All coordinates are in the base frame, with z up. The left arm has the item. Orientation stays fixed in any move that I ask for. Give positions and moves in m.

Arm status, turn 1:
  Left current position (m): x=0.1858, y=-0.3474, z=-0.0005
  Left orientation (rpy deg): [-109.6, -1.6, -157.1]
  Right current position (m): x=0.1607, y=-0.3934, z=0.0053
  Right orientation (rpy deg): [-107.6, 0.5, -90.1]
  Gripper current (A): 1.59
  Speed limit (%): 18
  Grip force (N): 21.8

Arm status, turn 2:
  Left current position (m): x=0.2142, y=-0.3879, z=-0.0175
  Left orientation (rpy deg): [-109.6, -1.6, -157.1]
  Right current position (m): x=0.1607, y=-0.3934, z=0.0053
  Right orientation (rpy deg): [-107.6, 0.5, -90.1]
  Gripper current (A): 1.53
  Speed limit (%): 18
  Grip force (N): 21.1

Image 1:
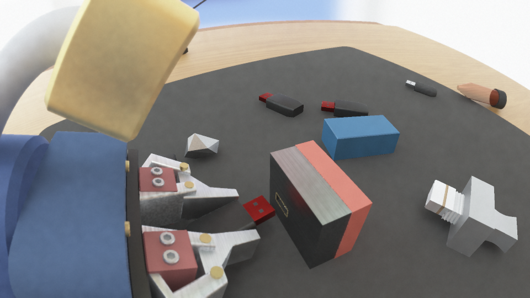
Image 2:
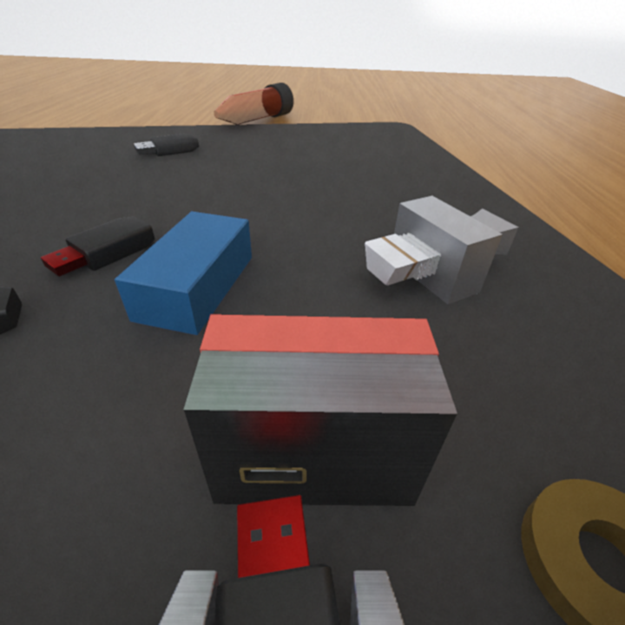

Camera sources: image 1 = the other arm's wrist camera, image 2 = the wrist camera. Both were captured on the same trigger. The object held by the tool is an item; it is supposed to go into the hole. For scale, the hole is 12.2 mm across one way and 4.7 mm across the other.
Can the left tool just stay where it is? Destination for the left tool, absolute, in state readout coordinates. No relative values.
x=0.2142, y=-0.3879, z=-0.0175

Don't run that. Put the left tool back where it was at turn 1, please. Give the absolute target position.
x=0.1858, y=-0.3474, z=-0.0005
